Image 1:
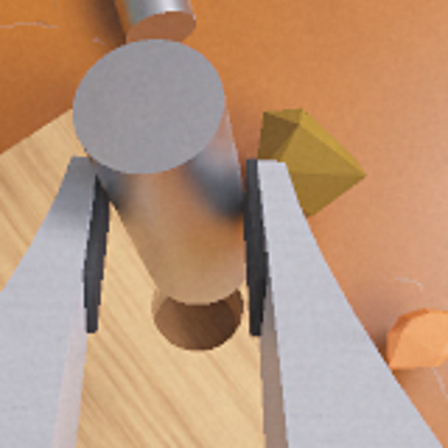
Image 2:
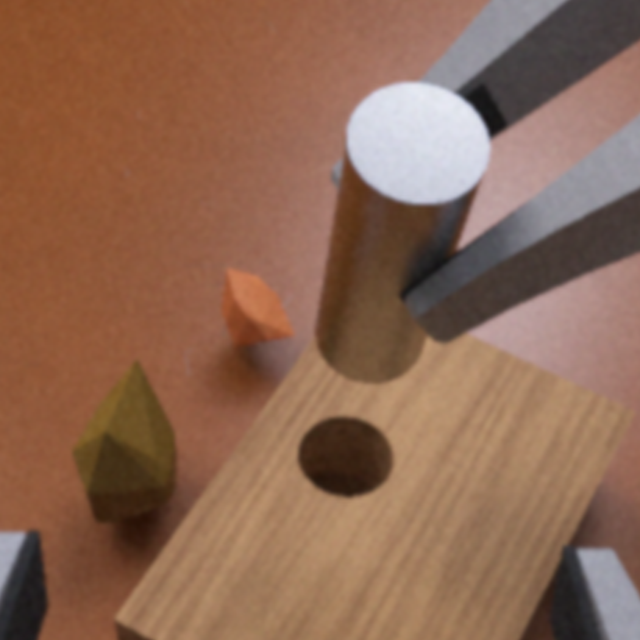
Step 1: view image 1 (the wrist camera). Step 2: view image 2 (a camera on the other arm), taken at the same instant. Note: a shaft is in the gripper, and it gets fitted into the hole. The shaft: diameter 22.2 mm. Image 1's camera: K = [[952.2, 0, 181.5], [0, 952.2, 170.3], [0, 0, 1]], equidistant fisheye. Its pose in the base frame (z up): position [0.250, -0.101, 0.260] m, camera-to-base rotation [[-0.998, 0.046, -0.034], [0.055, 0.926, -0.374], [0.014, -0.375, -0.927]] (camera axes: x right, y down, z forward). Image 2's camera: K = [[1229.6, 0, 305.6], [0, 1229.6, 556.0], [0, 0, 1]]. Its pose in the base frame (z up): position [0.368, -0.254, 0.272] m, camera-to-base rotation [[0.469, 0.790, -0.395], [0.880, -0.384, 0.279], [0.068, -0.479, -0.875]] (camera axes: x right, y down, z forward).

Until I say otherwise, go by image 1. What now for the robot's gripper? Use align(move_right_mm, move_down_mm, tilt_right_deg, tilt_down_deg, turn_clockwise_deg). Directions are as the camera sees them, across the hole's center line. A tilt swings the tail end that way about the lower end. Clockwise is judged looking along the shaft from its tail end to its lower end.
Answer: align(0.9, 0.0, 9, 4, 0)
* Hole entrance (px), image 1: x=197, y=306
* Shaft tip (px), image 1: x=199, y=251
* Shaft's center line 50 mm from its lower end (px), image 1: x=158, y=136
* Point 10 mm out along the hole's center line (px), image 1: x=198, y=296
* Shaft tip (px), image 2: x=369, y=334
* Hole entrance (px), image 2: x=345, y=456
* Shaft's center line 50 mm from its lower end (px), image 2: x=408, y=182
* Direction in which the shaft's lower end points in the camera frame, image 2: [-0.08, 0.32, 0.94]
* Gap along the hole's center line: 45.8 mm
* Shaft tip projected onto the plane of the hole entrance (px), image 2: x=347, y=459
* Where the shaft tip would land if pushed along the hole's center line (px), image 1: x=193, y=306

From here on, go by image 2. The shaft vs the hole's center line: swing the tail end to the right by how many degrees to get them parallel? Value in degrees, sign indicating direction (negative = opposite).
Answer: -2.1

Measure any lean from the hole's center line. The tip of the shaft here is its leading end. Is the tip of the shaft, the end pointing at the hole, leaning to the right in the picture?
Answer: No
